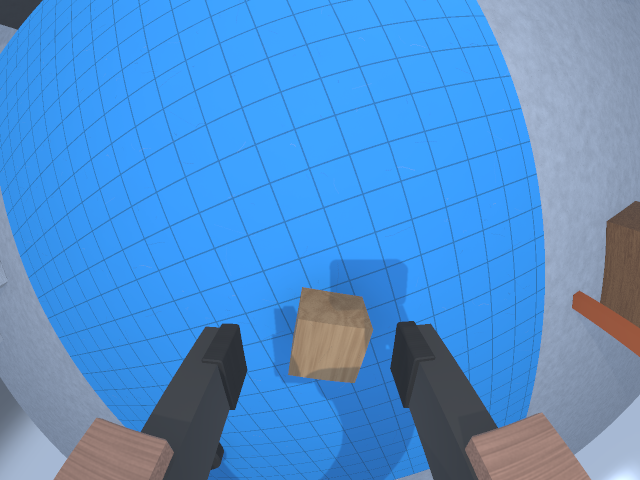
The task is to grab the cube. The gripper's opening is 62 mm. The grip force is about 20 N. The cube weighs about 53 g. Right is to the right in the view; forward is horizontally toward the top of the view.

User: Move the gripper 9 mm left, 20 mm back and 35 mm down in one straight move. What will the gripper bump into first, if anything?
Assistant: Nothing

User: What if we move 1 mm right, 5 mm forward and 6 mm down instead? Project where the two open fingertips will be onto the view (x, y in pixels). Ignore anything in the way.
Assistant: (246, 331) and (392, 329)

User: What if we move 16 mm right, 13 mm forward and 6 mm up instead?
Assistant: (277, 331) and (438, 324)

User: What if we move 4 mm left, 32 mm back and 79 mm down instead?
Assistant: (269, 319) and (356, 318)
